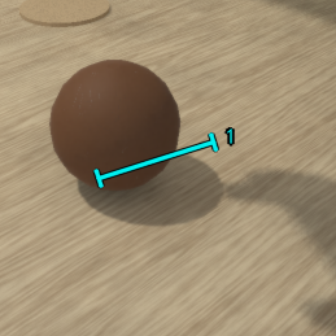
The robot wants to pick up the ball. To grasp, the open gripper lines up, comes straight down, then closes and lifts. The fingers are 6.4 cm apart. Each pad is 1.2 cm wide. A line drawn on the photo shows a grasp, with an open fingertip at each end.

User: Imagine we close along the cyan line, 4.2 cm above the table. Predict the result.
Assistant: The fingers miss it, and close on air.
